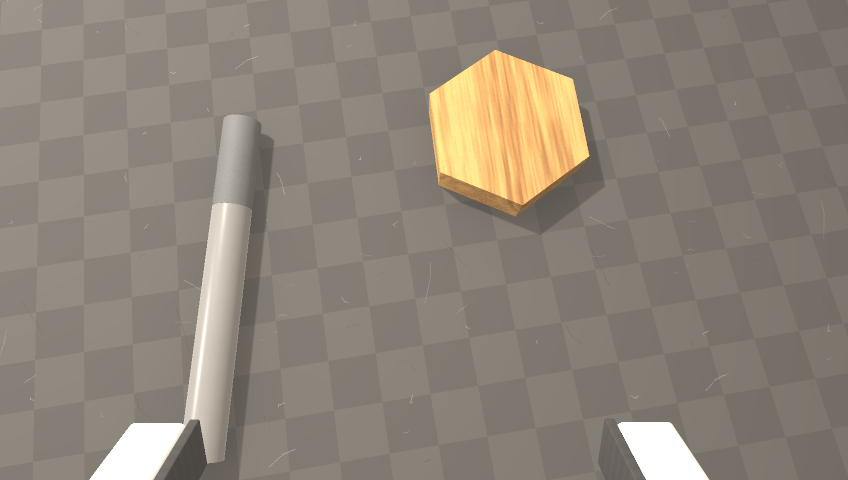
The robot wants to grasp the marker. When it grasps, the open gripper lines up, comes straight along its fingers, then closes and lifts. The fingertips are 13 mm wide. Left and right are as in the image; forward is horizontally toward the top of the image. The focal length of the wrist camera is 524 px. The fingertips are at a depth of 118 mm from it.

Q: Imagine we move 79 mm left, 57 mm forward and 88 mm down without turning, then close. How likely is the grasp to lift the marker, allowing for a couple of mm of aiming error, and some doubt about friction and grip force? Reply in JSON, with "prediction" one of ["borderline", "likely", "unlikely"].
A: {"prediction": "likely"}

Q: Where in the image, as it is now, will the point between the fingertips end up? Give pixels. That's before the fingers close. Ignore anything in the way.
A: (220, 268)

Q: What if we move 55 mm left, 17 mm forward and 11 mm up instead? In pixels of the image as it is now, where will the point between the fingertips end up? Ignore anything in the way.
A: (144, 363)

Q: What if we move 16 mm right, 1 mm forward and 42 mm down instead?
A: (460, 421)

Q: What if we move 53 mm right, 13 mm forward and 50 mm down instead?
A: (572, 377)

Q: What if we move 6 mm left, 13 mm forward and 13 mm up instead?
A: (373, 382)

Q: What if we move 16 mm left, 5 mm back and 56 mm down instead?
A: (358, 437)

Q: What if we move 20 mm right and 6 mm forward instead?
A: (489, 413)
